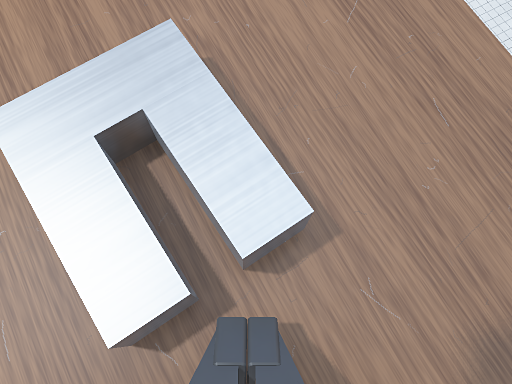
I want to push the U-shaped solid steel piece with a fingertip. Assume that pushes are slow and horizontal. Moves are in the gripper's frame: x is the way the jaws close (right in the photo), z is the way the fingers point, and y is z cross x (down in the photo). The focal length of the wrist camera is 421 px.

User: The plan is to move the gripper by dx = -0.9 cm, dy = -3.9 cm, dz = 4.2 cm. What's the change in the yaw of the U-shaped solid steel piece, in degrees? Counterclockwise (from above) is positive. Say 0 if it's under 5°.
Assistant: 19

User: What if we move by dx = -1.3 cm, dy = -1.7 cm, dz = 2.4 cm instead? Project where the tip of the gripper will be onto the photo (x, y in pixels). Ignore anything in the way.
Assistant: (211, 241)

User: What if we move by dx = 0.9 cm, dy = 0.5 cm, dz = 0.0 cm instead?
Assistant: (275, 338)
